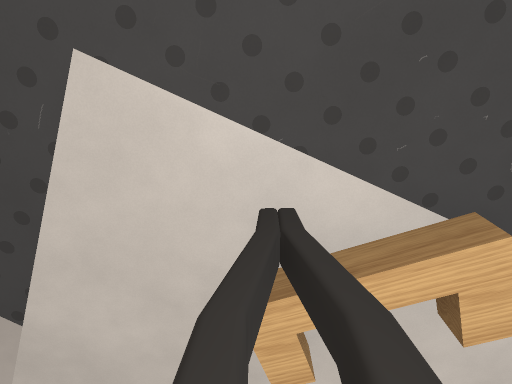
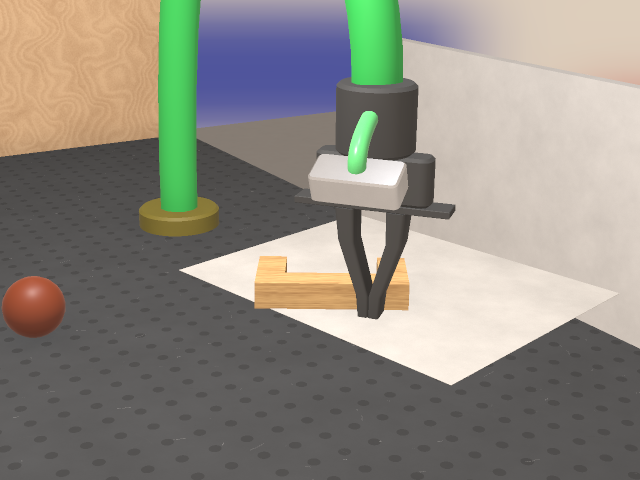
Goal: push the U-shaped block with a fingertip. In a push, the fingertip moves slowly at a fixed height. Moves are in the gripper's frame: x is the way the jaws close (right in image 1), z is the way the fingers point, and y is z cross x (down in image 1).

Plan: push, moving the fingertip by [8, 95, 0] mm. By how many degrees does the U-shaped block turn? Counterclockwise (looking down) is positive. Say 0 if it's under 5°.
38
